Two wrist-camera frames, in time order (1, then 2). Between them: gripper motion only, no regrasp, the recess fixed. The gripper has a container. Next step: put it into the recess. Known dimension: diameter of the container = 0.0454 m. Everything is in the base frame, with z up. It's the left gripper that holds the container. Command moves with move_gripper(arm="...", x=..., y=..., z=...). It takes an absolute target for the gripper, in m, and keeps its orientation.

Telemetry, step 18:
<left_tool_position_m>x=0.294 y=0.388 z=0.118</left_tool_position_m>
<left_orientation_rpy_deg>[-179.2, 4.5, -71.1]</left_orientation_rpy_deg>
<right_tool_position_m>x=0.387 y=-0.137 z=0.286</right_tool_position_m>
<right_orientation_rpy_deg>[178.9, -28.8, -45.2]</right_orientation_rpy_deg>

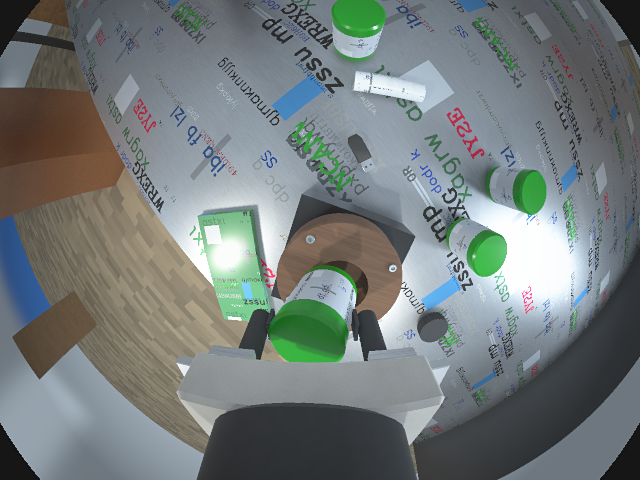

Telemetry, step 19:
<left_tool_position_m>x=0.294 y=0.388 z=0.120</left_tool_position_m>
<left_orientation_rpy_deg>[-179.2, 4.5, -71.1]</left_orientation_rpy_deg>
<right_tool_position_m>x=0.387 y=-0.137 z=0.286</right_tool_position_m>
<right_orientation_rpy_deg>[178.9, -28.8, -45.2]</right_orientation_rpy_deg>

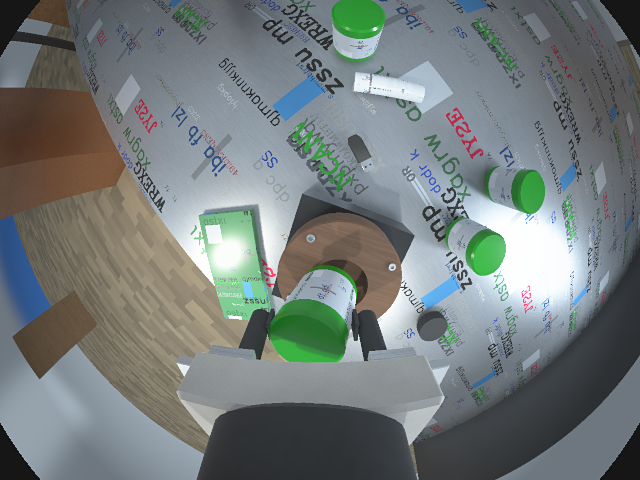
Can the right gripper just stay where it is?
move_gripper(arm="right", x=0.387, y=-0.137, z=0.286)
